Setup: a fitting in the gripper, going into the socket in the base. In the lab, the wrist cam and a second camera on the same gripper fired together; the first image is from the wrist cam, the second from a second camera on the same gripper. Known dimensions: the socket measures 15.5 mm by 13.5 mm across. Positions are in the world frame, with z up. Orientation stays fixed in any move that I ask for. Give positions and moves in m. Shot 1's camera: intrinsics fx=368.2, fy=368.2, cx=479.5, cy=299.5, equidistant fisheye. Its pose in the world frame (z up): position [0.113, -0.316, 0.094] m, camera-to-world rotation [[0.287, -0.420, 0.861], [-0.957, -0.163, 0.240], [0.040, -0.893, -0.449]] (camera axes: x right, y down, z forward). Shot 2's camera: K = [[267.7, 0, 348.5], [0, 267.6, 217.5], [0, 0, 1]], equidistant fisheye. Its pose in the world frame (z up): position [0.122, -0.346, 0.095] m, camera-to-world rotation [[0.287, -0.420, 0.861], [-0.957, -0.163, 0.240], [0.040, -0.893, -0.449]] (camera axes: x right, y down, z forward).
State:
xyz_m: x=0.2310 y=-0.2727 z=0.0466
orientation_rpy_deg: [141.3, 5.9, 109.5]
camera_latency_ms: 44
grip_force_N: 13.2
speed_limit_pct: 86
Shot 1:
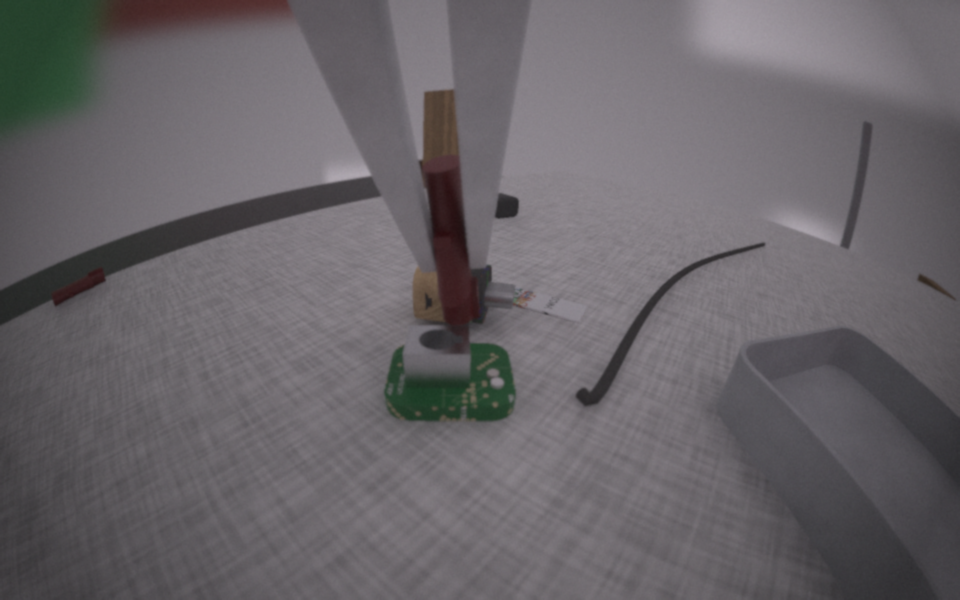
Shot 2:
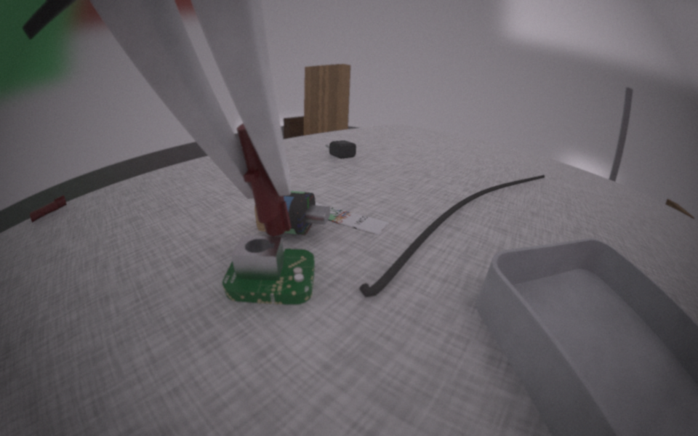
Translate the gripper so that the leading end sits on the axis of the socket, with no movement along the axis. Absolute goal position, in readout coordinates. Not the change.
x=0.2147 y=-0.2706 z=0.0466
